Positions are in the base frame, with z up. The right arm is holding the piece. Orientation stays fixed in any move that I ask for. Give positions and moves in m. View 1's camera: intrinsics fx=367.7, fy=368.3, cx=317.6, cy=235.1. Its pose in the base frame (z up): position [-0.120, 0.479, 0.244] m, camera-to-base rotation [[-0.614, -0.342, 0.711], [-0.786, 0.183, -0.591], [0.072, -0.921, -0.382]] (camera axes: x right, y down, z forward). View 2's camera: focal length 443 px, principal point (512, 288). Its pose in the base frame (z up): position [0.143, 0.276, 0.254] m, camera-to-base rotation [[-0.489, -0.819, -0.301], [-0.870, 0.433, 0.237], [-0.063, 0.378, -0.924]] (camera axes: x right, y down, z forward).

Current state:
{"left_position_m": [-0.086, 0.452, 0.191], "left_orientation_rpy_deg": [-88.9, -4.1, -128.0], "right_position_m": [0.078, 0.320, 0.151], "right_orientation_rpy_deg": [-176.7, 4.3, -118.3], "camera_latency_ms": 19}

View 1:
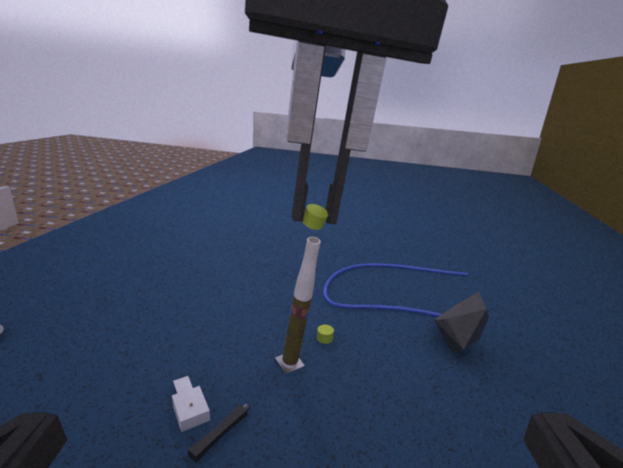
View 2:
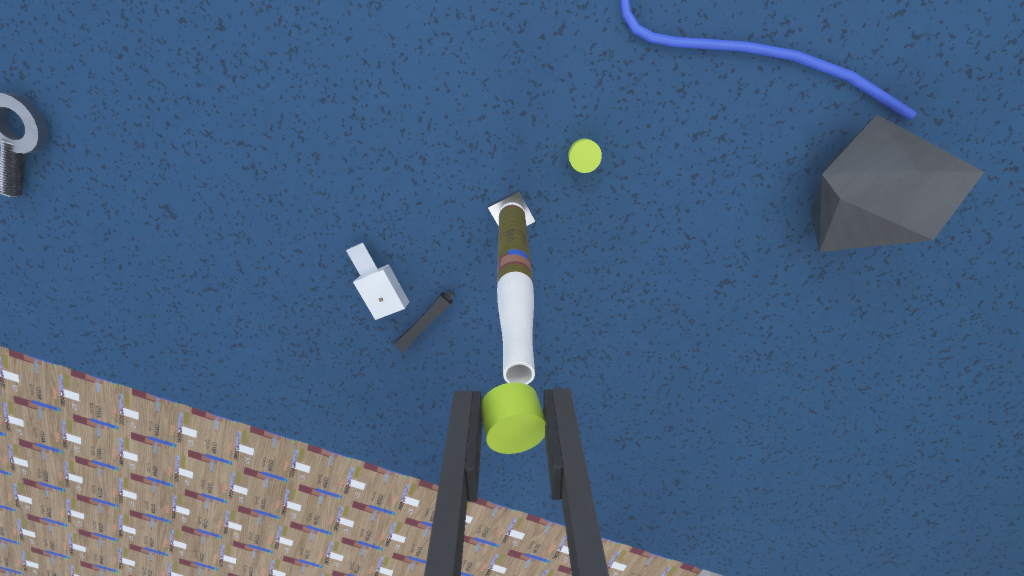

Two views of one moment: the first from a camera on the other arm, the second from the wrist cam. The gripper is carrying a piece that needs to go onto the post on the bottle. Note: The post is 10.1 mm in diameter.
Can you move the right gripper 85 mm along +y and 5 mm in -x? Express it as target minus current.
[-0.005, 0.085, 0.000]
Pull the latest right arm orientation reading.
[-176.7, 4.3, -118.3]
